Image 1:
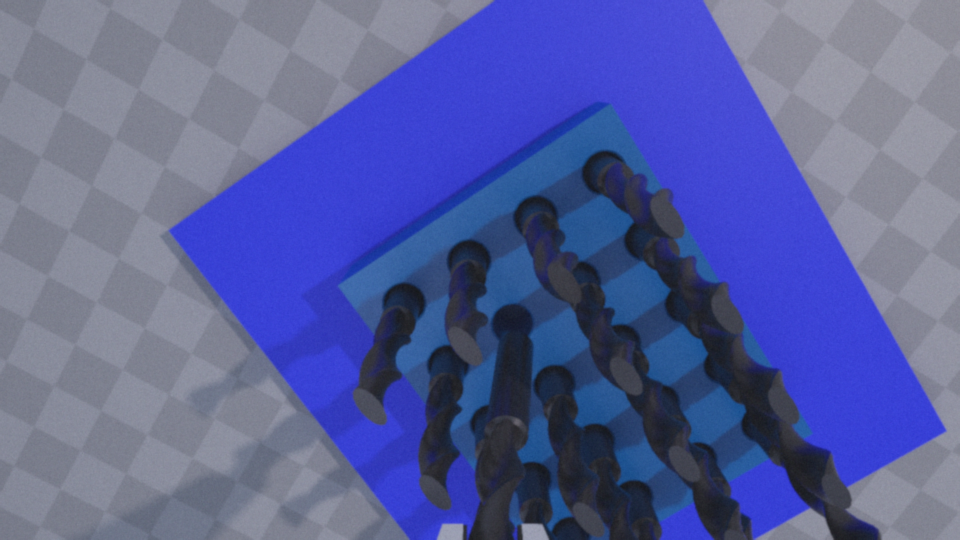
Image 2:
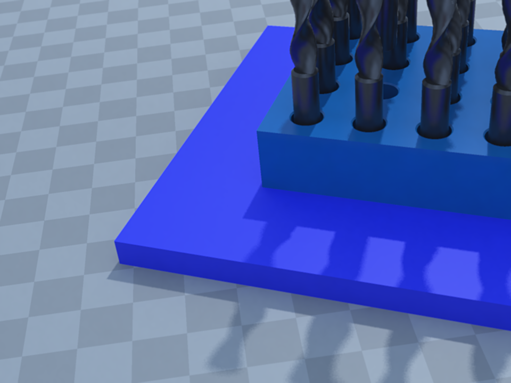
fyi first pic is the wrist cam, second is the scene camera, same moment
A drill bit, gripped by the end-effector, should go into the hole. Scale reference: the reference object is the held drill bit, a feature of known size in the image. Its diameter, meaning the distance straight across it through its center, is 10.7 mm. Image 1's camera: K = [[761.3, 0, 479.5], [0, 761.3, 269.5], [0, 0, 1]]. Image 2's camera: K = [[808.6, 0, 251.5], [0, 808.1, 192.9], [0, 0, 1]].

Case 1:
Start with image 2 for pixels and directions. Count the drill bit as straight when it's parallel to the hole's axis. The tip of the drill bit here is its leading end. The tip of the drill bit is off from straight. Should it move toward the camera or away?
toward
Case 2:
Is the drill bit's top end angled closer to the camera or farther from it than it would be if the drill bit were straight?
It's angled closer to the camera.
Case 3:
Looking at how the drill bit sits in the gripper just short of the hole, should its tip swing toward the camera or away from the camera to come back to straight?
Its tip should swing 9.2° toward the camera.
